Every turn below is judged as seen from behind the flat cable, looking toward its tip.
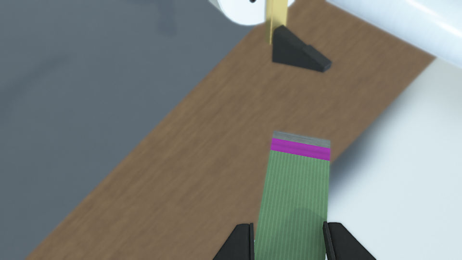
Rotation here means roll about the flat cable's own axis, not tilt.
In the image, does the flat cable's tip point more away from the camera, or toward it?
Away
